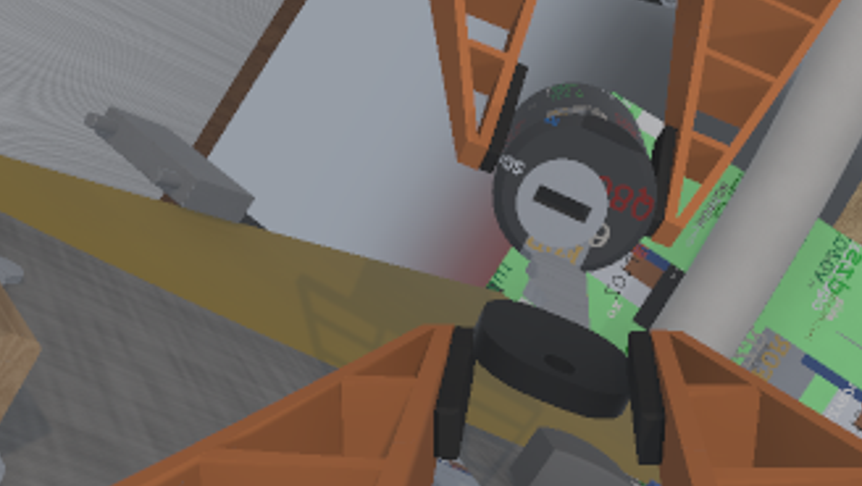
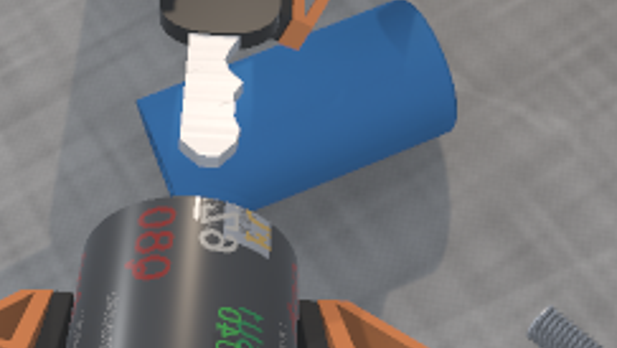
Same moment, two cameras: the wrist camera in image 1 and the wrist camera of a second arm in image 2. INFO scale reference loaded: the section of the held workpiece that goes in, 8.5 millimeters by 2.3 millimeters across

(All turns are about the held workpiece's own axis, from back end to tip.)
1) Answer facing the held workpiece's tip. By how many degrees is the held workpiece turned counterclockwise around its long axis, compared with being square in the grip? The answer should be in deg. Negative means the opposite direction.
22

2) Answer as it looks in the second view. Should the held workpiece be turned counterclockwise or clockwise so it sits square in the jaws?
Clockwise

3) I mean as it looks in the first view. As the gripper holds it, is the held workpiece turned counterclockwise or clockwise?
Clockwise

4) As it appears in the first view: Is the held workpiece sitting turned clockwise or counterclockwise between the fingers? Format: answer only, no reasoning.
Clockwise
